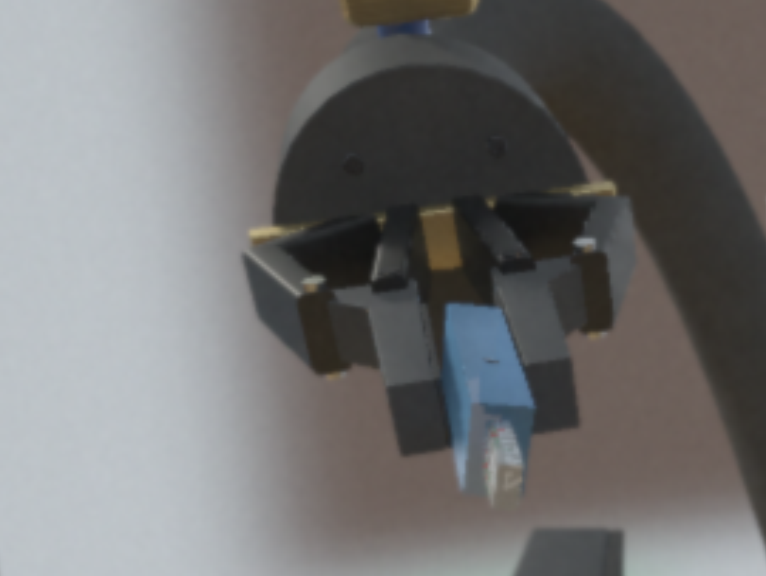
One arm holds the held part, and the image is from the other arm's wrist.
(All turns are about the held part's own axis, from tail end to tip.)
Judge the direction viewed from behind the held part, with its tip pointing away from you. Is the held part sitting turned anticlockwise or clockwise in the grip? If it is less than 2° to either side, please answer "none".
Anticlockwise
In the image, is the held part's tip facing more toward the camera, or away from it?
Toward
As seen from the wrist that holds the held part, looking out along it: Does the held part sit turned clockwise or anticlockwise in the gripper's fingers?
Anticlockwise
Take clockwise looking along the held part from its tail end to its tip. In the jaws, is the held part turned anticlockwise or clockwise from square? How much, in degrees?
Anticlockwise, 15°
